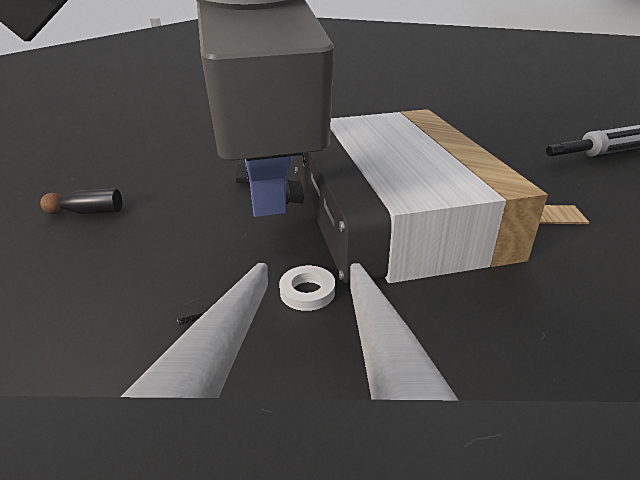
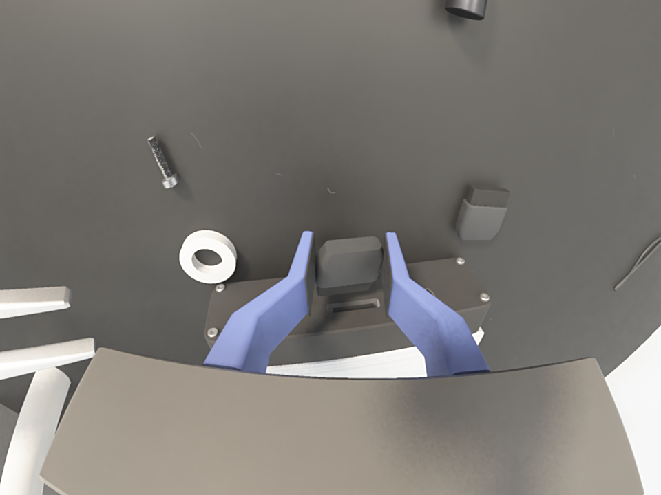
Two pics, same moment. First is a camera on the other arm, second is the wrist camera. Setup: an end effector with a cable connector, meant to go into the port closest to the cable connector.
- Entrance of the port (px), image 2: (353,305)
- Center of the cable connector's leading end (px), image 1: (301,192)
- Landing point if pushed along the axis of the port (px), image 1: (316,190)
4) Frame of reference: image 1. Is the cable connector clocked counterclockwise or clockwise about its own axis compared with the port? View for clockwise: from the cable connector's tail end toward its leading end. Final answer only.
Counterclockwise
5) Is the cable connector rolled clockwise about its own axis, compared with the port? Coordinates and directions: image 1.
No
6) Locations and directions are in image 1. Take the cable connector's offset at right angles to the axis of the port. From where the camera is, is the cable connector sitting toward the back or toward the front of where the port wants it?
front
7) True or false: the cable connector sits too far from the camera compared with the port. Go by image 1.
False
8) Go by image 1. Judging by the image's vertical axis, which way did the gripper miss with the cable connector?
Down
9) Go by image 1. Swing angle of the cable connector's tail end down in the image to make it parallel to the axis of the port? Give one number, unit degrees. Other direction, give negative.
13
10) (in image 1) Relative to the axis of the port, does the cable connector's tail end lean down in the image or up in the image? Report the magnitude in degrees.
Up, 13 degrees
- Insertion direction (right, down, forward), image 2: [0.02, 0.80, 0.60]
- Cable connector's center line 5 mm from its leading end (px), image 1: (293,191)
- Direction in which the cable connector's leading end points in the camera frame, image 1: [0.98, 0.09, 0.20]
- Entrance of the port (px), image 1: (315,183)
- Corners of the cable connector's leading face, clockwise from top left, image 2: (315,287), (366,280), (370,290), (317,297)
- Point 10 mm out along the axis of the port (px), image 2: (354,291)
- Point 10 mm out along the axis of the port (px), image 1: (299,184)
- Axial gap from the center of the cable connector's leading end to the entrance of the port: 9.8 mm
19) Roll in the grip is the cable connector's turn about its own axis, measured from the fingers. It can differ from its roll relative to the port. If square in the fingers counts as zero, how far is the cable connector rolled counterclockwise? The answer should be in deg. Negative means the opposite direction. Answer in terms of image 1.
16
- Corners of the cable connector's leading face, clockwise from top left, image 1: (300,181), (304,195), (302,204), (298,189)
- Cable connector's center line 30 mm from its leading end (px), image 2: (353,246)
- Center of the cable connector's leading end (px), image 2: (343,288)
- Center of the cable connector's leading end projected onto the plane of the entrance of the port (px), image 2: (343,302)
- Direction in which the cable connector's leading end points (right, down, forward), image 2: [-0.10, 0.67, 0.74]
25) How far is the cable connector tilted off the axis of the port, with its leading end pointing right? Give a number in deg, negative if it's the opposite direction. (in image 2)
-8
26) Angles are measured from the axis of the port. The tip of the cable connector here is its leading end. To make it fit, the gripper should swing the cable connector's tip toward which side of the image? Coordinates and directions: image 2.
Right
